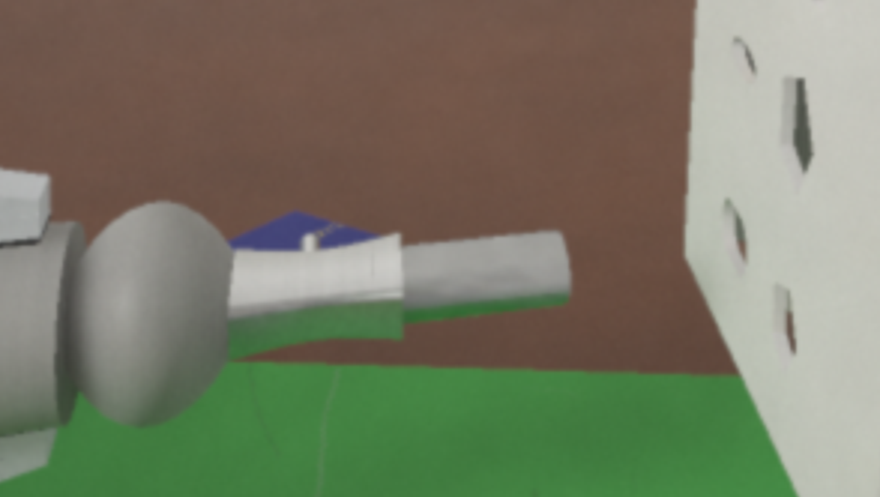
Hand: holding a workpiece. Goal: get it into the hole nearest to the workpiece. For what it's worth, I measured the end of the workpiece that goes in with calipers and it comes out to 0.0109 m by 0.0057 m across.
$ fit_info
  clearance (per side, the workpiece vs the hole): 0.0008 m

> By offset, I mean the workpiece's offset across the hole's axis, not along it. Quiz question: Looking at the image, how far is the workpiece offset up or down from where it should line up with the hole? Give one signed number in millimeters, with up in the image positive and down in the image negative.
-1.3 mm
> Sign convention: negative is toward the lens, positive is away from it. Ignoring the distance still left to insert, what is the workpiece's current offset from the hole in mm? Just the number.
-2.9
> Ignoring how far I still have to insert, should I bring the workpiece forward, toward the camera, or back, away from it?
I should bring it back.
